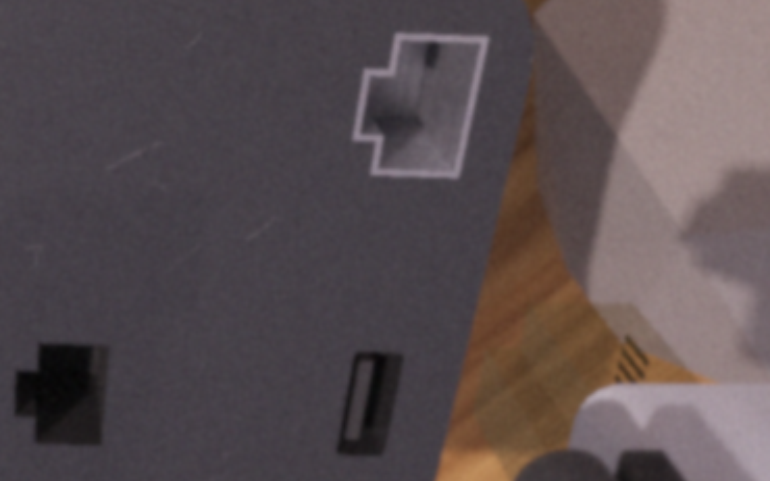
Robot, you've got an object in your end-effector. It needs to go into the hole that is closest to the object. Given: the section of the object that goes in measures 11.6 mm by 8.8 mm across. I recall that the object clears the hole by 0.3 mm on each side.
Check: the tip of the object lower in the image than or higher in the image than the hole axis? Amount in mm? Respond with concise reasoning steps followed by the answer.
Tip at [561, 379], hole at [427, 107]
Gap along the axis ≈ 40.6 mm
Pushed straight in, it lands at [410, 155]
Its miss has a component of 48.7 px down in the image
Scale that way ≈ 10.52 px/mm
Offset = 48.7 / 10.52 = 4.6 mm
Final answer: Lower, 4.6 mm
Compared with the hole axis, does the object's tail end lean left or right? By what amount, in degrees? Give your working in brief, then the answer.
Tip at [561, 379]
10 mm back along its center line: [618, 465]
If it were straight, that would be at [618, 465]
The difference has a component of 0.0 px right
At about 16.78 px/mm, that's 0.0 / 16.78 = 0.0 mm
Its tail end leans asin(0.0 / 10) = 0° that way
Final answer: 0°
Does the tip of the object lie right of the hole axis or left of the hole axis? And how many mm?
Left, 0.9 mm
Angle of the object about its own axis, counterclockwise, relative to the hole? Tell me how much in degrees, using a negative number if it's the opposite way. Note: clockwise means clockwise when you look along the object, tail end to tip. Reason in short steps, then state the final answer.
Across its tip, its midline runs from [494, 379] to [627, 379]
Matched to the hole, that would run from [495, 377] to [627, 381]
So it's rolled about 2° counterclockwise
Final answer: 2
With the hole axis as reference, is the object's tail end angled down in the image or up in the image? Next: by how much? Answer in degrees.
0°
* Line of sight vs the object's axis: 37°
